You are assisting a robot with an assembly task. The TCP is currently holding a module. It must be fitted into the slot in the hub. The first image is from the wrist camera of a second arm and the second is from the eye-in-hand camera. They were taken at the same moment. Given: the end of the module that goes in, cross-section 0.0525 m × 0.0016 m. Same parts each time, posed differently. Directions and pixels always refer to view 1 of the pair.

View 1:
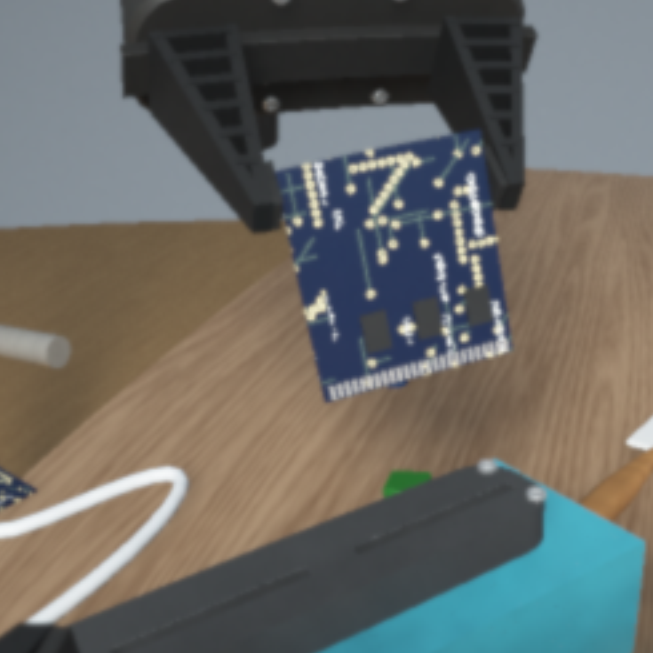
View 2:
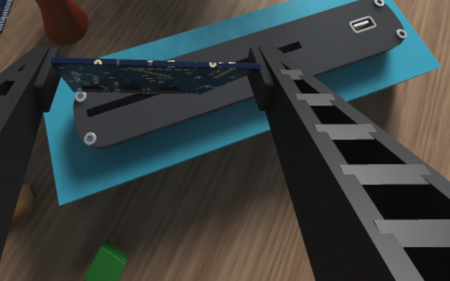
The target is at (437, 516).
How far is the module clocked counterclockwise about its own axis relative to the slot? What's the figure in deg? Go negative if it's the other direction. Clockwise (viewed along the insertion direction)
-18
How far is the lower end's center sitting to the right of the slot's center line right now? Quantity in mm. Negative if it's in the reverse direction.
-4
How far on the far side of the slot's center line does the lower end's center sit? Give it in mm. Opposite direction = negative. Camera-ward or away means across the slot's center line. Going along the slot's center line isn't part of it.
5
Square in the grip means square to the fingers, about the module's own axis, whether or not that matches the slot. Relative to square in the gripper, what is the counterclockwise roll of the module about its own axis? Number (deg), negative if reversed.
-1

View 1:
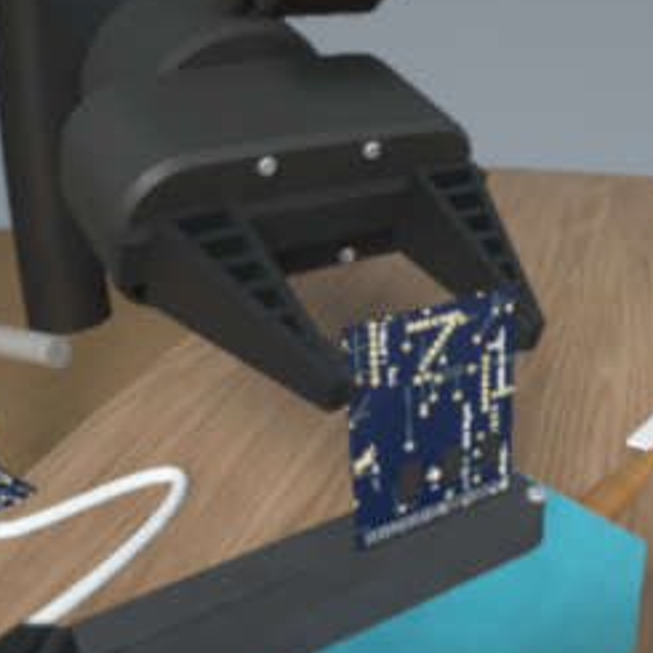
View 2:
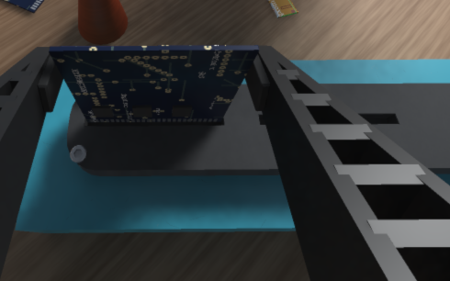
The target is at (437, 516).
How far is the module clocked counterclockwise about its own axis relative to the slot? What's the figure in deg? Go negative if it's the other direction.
0
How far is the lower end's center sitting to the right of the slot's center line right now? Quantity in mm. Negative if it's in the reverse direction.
0
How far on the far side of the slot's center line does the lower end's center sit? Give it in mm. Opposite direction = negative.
0
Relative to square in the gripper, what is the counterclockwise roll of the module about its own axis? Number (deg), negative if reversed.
0

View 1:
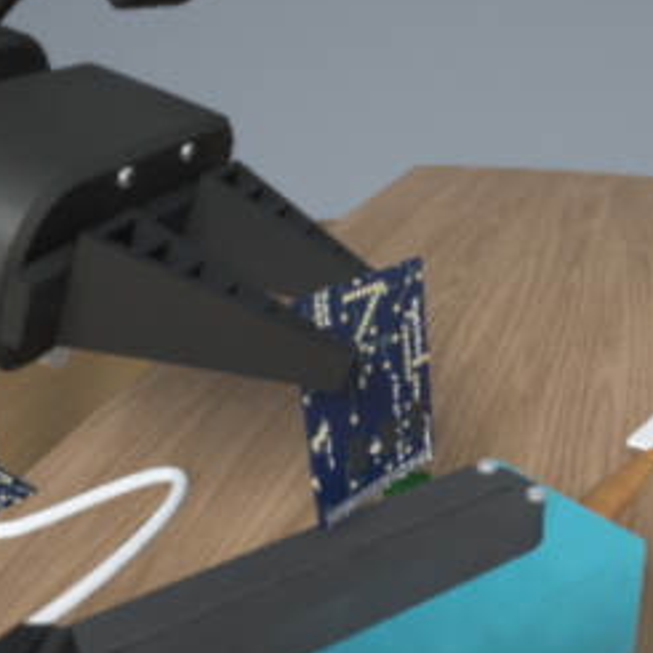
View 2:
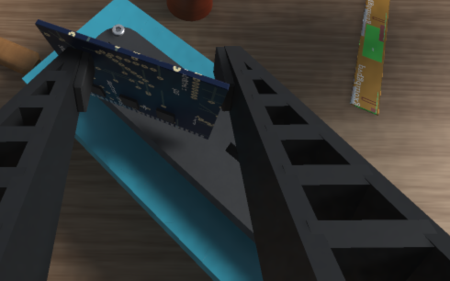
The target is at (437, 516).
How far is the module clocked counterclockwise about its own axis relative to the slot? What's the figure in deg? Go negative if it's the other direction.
20
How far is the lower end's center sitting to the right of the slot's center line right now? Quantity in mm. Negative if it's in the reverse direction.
-15
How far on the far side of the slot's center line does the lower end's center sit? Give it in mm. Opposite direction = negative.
5
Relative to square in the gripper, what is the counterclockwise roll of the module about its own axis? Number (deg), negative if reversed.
-22

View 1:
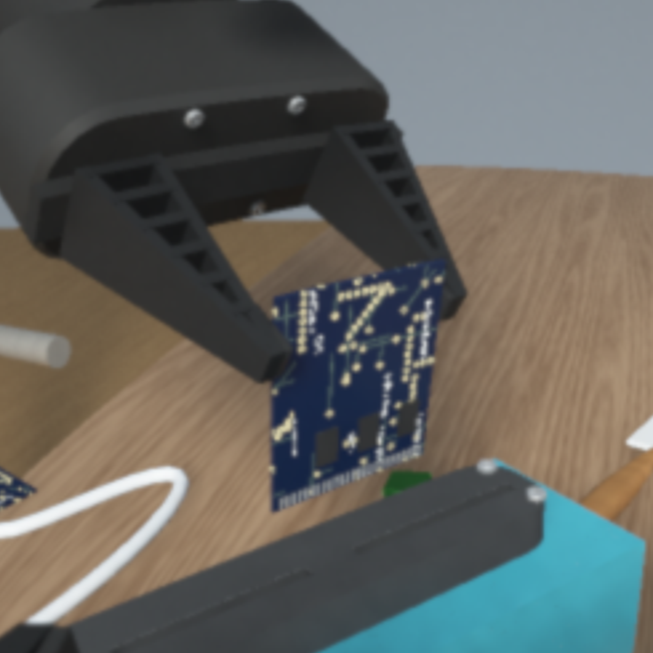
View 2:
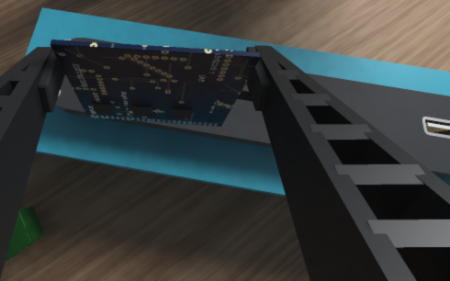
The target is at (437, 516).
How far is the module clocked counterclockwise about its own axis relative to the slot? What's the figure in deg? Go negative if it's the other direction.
5
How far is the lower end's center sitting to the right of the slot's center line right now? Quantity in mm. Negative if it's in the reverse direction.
-24
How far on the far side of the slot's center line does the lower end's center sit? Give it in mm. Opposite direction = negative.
6
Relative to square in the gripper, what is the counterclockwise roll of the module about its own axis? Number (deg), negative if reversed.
-4

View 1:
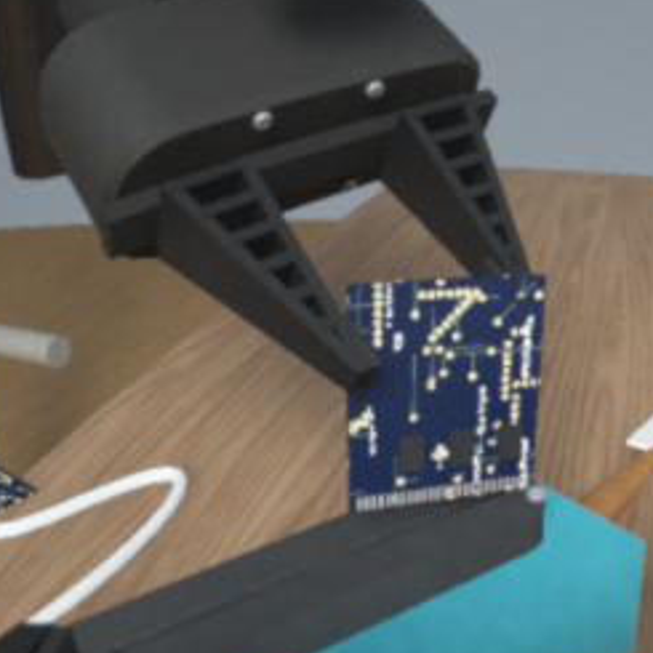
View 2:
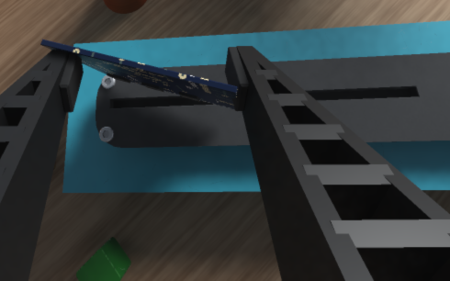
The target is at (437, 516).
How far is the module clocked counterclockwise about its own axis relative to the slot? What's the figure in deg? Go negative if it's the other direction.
-17
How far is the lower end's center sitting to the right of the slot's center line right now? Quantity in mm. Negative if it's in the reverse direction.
2
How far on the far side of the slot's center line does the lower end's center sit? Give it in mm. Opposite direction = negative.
-3
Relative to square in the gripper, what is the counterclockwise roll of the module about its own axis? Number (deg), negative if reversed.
-16

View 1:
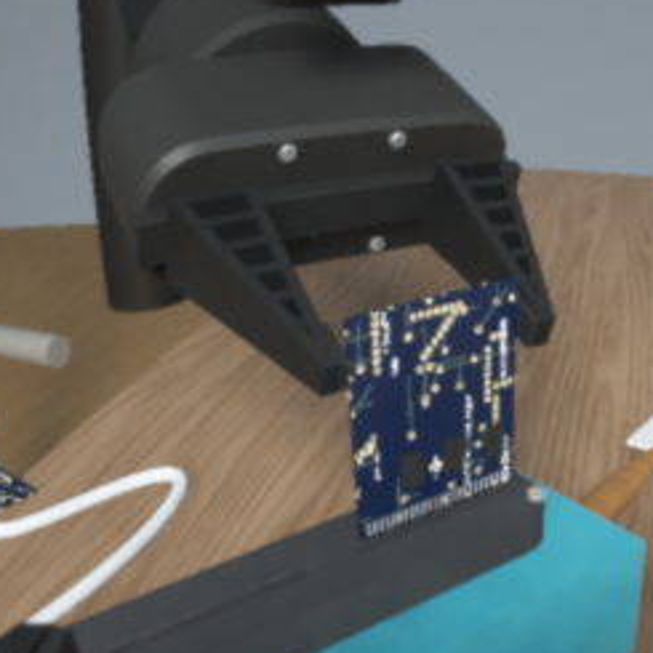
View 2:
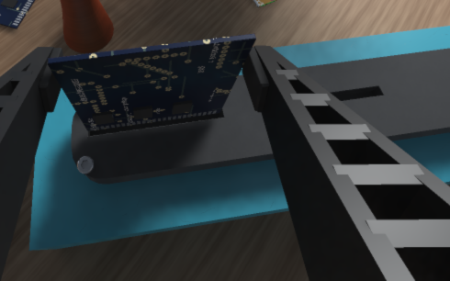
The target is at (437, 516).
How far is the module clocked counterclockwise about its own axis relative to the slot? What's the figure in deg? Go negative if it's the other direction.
0
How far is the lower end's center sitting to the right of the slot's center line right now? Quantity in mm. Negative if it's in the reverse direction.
0
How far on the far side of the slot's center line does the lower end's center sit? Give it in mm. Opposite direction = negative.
1
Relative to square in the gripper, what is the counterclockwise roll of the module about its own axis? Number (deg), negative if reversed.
7
